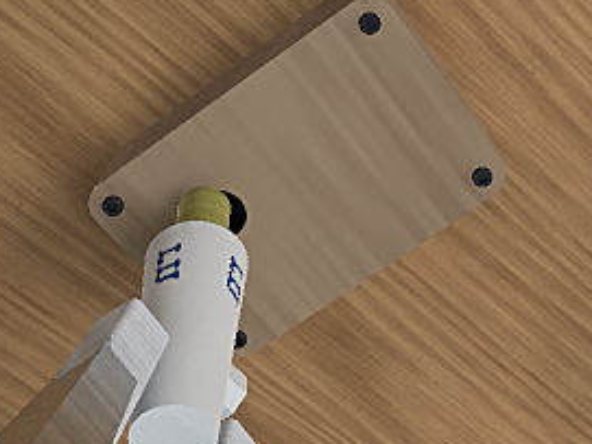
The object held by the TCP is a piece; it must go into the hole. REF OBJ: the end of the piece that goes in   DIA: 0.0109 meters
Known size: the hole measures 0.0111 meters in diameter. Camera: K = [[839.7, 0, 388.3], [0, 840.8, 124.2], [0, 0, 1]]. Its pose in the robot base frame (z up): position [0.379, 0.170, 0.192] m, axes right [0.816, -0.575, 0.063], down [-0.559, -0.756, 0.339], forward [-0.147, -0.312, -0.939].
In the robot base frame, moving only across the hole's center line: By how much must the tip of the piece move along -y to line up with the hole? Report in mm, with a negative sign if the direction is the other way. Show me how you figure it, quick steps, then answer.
Move right ≈ 3.5 mm, along [0.58, -0.81, 0.00]
Move farther from the camera ≈ 2.1 mm, along [-0.81, -0.58, 0.00]
y: 3.5 × -0.81 + 2.1 × -0.58 = -4.1 mm
Answer: 4.1
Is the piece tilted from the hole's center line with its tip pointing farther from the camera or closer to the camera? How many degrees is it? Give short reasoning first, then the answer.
If it were straight, the piece would be seen about 27° from end-on
It's seen about 32° from end-on
Its rear end leans 32 - 27 = 5° farther from the camera, so its tip points closer to the camera
Answer: closer, 5°
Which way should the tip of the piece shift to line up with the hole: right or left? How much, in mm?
right, 3.5 mm
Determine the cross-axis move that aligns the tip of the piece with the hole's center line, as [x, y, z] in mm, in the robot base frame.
[0.4, -4.1, 0.0]
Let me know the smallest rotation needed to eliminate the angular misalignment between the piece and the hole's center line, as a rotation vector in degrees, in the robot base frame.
[-7, 1, 0]
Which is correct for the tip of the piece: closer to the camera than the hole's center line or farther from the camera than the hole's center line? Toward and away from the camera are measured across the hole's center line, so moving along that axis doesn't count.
closer
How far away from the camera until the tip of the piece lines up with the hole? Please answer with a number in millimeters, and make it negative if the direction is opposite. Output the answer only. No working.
2.1
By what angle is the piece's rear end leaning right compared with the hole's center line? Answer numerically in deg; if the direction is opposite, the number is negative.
5
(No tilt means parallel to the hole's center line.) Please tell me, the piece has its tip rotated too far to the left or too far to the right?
Too far to the left.
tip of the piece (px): (204, 207)
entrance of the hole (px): (219, 215)
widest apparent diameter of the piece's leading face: 49 px
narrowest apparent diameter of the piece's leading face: 41 px
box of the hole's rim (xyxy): [193, 192, 244, 238]
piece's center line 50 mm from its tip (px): (182, 370)
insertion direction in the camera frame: [-0.06, -0.34, 0.94]
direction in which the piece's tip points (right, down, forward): [-0.12, -0.44, 0.89]
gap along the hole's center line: 2.2 mm
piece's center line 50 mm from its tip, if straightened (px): (159, 342)
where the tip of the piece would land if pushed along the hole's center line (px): (206, 202)
